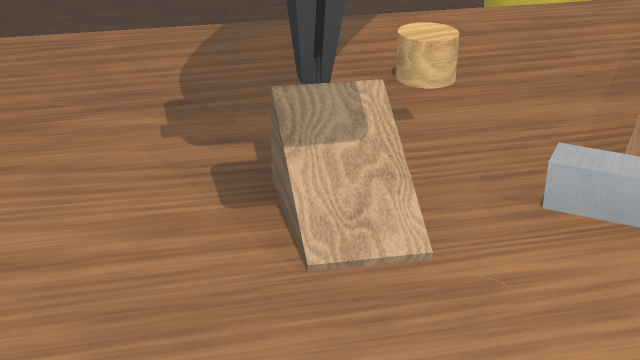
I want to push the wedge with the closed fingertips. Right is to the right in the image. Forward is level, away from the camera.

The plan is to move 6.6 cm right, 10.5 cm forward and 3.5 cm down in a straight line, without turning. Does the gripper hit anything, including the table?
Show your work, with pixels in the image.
Path of the gripper's tip: (313, 81) to (427, 74)
Height above the table: 3.1 cm to -0.3 cm
After 8.5 cm, a finger hits the cylinder at (405, 37).
Answer: Yes.
